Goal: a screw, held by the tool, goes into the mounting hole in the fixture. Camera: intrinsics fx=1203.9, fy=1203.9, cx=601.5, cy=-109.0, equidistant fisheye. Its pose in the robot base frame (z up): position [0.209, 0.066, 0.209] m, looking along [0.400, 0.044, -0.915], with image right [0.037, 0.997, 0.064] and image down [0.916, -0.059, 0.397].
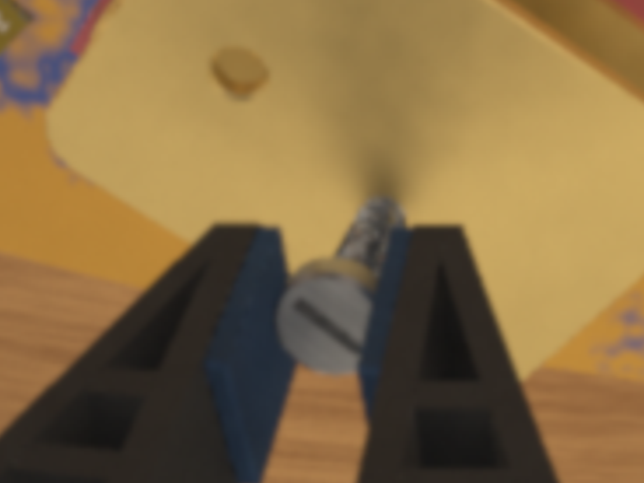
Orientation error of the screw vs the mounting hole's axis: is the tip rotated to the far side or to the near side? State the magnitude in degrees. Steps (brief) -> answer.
If it were straight, the screw would be seen about 39° from end-on
It's seen about 22° from end-on
Its back end leans 39 - 22 = 17° to the near side, so its tip points to the far side
Answer: 17° to the far side
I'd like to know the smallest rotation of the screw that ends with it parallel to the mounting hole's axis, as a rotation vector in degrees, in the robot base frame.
[-2, 19, 0]
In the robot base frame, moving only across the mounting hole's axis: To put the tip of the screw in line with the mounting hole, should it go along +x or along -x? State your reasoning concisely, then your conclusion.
Move right ≈ -20.7 mm, along [0.35, 0.94, 0.00]
Move to the far side ≈ -14.4 mm, along [0.94, -0.35, 0.00]
x: -20.7 × 0.35 + -14.4 × 0.94 = -20.8 mm
Answer: -x
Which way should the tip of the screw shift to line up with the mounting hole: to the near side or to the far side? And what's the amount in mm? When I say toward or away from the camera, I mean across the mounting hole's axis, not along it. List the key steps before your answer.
Tip at [382, 217], mounting hole at [237, 74]
Gap along the axis ≈ 1.1 mm
Pushed straight in, it lands at [383, 212]
Its miss has a component of 97.0 px to the far side
Scale that way ≈ 6.71 px/mm
Offset = 97.0 / 6.71 = 14.5 mm
Answer: 14.5 mm to the near side
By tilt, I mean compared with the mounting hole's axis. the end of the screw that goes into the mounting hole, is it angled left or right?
right
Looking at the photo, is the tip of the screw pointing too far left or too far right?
It's pointing too far right.
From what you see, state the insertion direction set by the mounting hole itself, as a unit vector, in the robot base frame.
[0.00, 0.00, -1.00]
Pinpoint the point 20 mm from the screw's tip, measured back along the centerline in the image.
[351, 279]
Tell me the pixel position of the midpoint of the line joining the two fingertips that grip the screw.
[346, 286]
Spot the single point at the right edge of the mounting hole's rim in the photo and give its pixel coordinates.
[263, 81]
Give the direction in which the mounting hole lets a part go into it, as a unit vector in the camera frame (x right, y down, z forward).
[-0.06, -0.40, 0.92]
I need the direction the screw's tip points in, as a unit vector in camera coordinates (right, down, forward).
[-0.01, -0.07, 1.00]
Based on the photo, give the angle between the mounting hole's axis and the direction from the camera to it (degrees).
35
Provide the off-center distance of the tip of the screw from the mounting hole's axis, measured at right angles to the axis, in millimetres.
25.3
